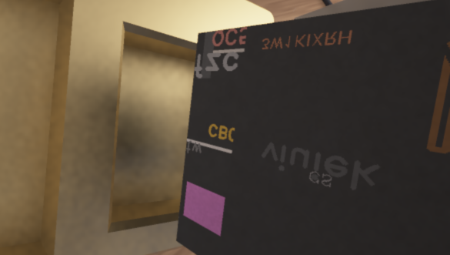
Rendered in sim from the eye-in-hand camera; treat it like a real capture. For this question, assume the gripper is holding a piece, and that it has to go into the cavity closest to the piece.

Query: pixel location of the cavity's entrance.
(192, 129)

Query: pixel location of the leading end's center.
(241, 135)

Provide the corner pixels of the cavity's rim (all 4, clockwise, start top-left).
(127, 28), (246, 62), (239, 204), (114, 225)

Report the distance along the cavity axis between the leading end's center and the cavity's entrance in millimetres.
13.7 mm

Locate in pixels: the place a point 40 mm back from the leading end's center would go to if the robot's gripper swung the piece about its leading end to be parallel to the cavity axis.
(420, 151)

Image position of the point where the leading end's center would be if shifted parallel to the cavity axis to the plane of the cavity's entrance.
(208, 132)

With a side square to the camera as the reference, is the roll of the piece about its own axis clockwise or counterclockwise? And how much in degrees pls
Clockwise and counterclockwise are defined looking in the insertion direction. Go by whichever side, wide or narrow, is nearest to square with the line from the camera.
counterclockwise, 8.9°

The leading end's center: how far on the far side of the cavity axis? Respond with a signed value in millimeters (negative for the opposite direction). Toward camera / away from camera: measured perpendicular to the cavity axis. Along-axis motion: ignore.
8.7

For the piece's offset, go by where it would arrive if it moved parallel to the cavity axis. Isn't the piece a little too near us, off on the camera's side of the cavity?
No

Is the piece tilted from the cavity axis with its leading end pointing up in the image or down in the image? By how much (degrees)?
up, 6.4°

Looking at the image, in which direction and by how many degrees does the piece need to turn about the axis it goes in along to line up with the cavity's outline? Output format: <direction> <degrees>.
clockwise 3.7

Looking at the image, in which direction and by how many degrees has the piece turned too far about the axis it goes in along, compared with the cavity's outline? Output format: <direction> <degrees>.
counterclockwise 3.7

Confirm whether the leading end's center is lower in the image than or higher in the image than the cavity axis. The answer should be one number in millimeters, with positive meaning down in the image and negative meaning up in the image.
0.5

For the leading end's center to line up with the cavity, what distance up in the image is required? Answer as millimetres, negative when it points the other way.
0.5

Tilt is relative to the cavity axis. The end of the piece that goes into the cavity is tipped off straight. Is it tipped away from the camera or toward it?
toward

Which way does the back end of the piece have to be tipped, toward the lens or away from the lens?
Toward the lens
